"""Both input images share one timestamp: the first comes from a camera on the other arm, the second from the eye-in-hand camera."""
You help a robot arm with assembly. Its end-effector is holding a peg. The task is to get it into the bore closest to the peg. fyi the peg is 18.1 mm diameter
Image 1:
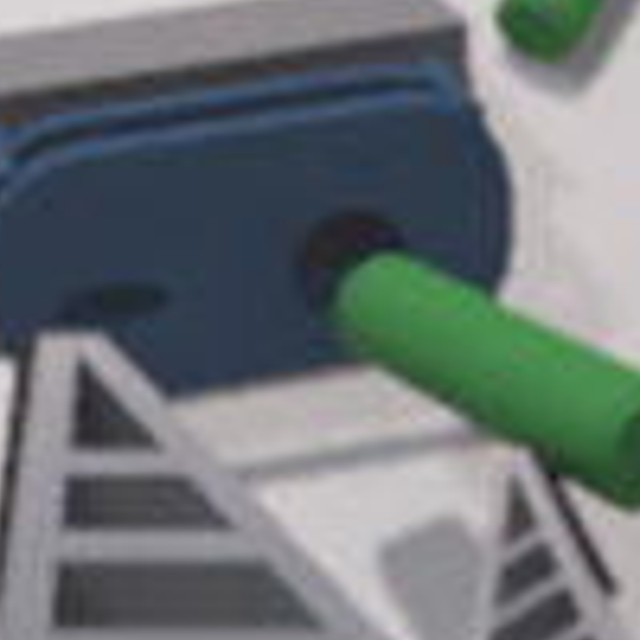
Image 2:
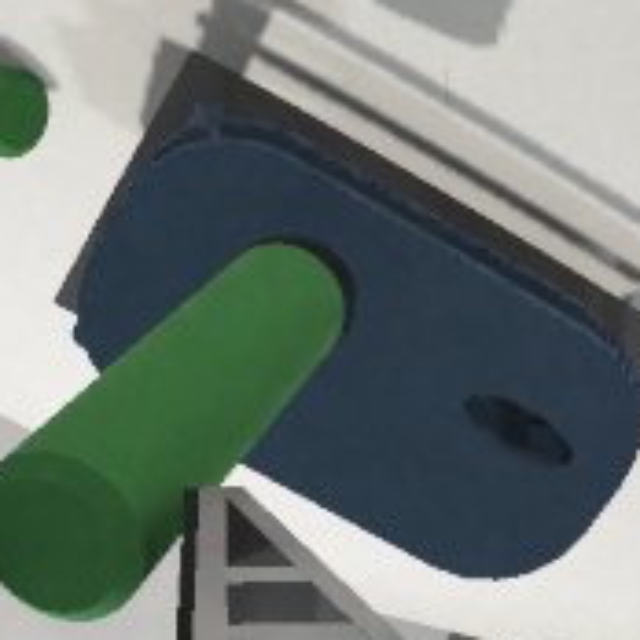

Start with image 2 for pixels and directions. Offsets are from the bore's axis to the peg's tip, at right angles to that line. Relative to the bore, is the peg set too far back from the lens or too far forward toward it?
Too far forward toward the lens, 3 mm.
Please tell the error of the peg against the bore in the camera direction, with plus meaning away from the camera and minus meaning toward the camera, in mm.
-3 mm
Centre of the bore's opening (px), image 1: (350, 265)
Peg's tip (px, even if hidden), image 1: (379, 306)
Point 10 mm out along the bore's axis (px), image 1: (366, 289)
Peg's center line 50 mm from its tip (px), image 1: (544, 394)
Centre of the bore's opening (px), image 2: (289, 300)
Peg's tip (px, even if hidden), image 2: (285, 301)
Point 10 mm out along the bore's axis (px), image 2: (286, 322)
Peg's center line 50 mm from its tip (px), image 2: (152, 438)
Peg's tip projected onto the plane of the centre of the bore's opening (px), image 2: (288, 278)
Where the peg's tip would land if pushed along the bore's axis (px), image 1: (361, 280)
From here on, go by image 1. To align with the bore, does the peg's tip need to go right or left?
Left
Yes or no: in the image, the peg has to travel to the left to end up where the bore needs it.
Yes
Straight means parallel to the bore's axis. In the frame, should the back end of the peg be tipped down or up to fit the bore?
down
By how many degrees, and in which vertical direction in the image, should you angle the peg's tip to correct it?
8° up
